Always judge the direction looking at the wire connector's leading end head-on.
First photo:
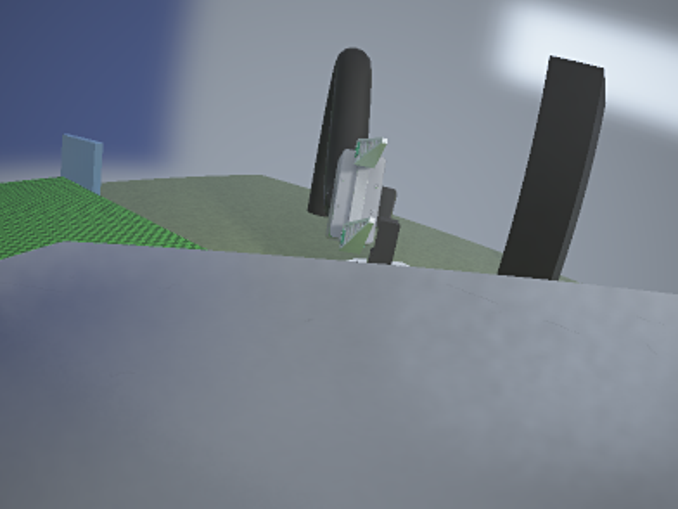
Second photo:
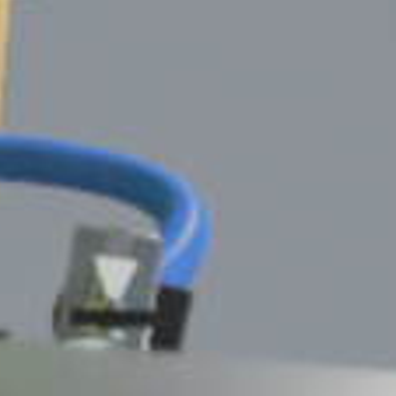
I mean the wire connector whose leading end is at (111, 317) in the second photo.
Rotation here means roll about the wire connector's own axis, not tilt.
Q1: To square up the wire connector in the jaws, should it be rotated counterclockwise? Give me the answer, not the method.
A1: no

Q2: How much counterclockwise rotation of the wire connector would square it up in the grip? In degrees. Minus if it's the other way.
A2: -8

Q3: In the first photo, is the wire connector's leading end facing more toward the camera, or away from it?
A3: away
